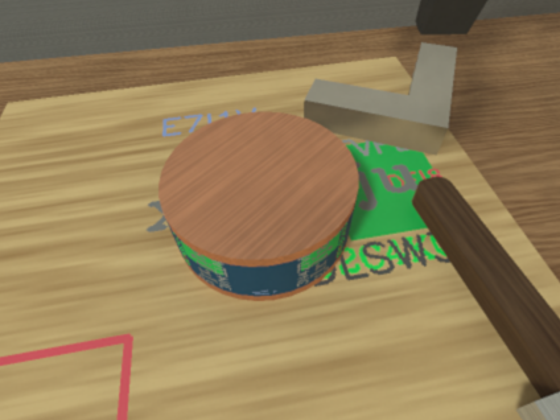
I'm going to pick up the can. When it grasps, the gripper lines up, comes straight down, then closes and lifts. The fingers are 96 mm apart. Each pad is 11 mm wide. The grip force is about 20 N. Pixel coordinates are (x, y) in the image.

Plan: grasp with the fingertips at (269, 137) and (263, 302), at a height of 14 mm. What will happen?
It's held firmly, and lifts cleanly.
